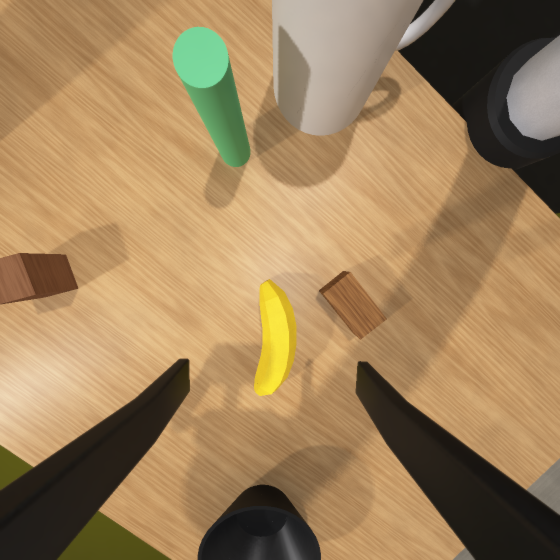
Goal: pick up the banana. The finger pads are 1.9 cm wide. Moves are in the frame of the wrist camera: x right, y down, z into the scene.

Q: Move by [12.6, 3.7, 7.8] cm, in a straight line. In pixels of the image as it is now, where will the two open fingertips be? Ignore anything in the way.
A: [364, 374] and [459, 375]

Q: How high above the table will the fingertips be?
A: 1.4 cm

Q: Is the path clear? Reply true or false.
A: true

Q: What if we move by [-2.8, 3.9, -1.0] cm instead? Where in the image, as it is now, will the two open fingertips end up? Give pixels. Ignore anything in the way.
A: [120, 467] and [306, 467]

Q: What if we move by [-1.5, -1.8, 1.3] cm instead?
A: [175, 335] and [323, 337]
